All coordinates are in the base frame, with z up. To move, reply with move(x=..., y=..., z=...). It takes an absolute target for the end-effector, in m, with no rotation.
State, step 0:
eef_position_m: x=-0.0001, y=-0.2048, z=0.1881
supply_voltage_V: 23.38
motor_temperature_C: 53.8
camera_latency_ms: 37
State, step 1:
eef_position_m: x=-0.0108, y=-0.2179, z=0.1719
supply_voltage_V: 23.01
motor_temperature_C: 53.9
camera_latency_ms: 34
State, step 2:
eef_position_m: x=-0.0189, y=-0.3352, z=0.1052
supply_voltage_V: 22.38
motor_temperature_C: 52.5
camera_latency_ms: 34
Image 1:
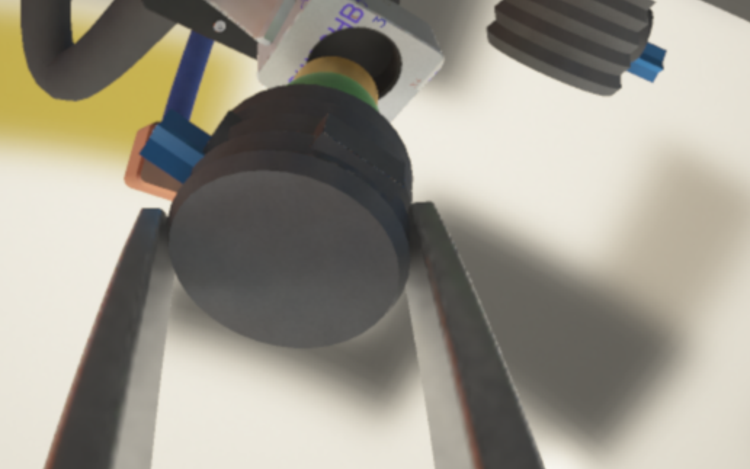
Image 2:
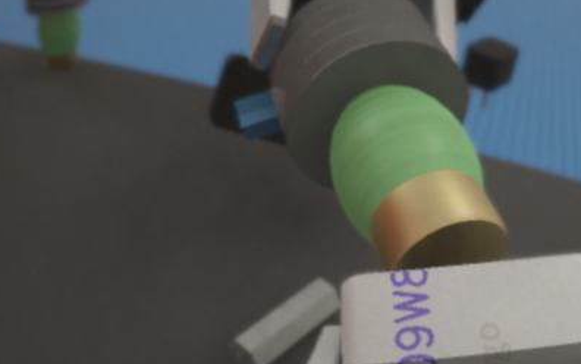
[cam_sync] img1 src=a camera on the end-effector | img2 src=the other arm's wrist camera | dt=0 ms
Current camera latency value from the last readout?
34 ms

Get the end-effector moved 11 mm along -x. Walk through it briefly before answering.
Now at x=-0.0189, y=-0.3352, z=0.1052
Move by x=-0.0110, y=0.0000, z=0.0000
x: -0.0189 - 0.0110 = -0.0299
y: -0.3352 + 0.0000 = -0.3352
z: 0.1052 + 0.0000 = 0.1052
Answer: move(x=-0.0299, y=-0.3352, z=0.1052)
